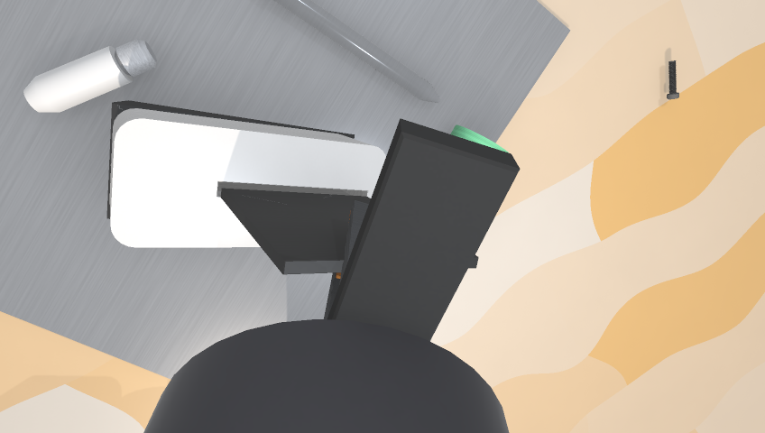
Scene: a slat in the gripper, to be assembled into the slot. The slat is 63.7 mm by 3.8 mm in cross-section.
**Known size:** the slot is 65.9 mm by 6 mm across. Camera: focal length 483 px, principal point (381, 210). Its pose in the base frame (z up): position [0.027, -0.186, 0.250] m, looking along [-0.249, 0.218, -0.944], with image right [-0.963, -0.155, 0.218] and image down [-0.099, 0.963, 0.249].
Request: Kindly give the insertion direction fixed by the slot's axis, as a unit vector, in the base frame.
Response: [0.28, 0.00, -0.96]
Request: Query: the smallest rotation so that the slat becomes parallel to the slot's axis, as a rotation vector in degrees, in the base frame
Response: [0, 0, 0]
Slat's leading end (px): (299, 196)
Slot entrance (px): (298, 193)
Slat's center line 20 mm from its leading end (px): (316, 209)
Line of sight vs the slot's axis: 24 degrees
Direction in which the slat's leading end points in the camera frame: [-0.48, -0.27, 0.84]
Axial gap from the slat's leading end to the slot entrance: 1.4 mm
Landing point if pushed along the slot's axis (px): (298, 195)
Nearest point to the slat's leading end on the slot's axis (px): (299, 194)
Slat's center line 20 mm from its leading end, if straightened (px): (316, 209)
